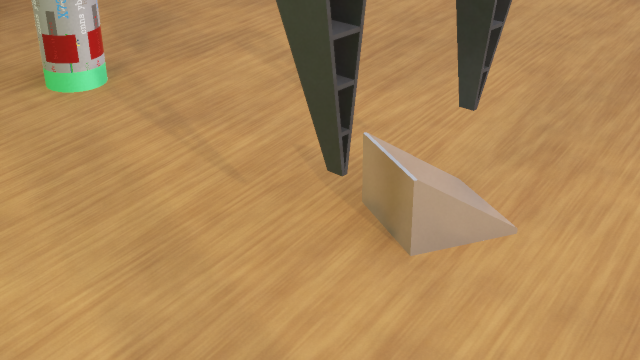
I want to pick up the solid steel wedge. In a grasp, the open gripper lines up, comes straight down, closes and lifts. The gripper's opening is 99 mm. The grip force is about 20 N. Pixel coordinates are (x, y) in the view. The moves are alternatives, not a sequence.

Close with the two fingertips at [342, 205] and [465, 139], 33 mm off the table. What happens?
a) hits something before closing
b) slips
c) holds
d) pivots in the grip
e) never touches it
b

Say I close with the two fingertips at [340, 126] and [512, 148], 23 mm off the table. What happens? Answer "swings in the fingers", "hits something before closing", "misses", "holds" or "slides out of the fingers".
misses
